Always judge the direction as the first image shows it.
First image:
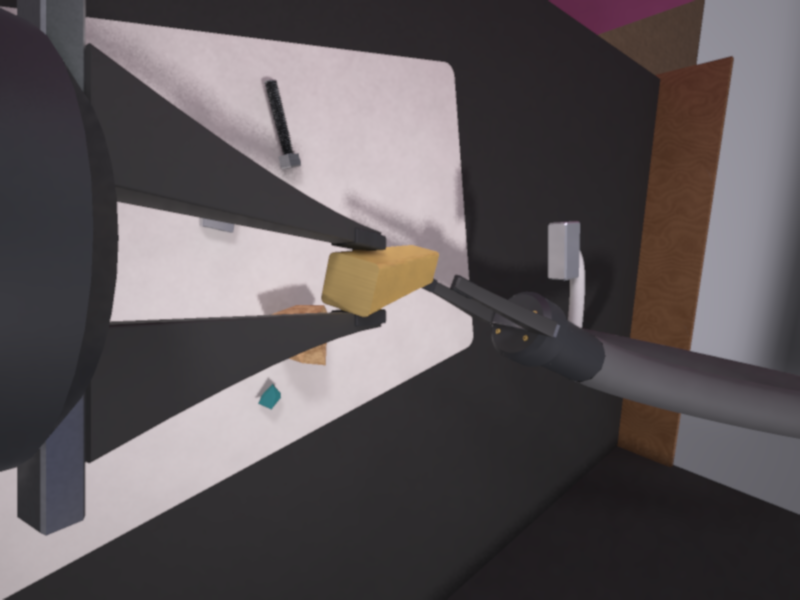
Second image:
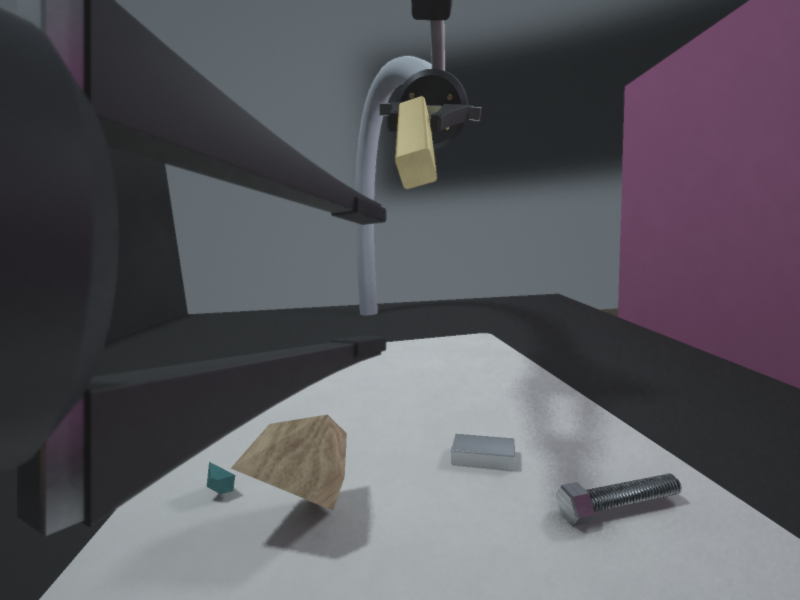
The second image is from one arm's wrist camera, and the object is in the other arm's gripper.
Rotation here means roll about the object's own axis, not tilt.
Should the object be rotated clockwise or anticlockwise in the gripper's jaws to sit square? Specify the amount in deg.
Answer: anticlockwise, 17 degrees
